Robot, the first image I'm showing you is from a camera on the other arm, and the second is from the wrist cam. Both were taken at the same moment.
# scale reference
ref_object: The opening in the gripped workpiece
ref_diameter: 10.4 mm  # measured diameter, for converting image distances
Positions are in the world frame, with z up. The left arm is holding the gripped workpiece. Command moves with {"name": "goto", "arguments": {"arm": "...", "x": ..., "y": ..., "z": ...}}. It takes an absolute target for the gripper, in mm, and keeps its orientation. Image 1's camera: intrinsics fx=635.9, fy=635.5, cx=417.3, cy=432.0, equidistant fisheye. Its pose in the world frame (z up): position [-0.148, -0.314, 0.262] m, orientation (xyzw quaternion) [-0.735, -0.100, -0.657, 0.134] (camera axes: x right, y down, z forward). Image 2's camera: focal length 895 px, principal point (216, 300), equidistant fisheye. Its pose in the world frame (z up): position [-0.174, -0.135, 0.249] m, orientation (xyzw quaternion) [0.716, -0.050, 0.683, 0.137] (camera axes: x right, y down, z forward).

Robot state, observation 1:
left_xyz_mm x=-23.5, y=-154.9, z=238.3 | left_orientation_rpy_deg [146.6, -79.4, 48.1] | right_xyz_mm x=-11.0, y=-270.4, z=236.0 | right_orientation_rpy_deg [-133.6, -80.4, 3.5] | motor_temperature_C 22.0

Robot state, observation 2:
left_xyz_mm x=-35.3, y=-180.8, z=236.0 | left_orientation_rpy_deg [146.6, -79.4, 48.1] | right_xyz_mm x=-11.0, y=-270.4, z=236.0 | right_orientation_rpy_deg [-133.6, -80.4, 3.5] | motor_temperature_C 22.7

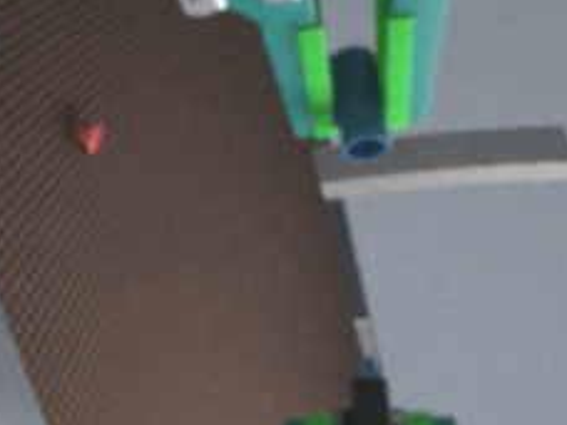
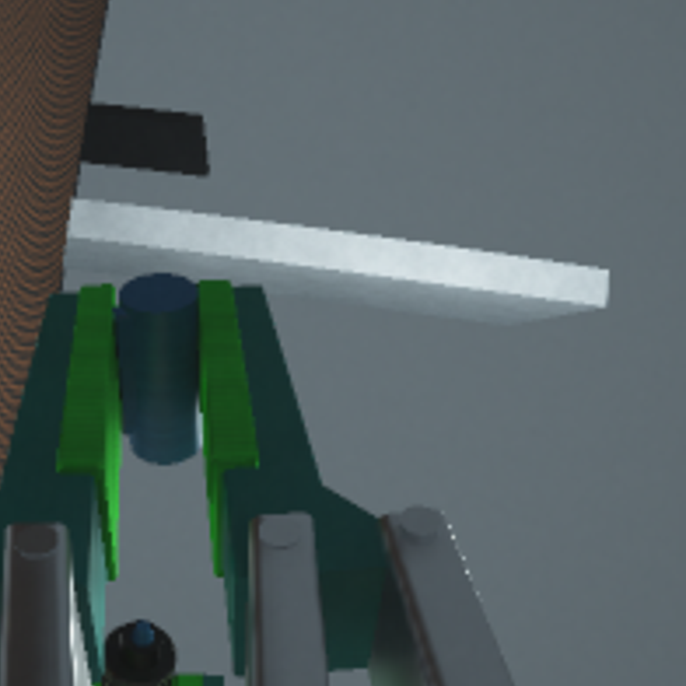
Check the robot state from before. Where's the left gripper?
x=-35.3, y=-180.8, z=236.0

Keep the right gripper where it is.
{"name": "goto", "arguments": {"arm": "right", "x": -11.0, "y": -270.4, "z": 236.0}}

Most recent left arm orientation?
[146.6, -79.4, 48.1]
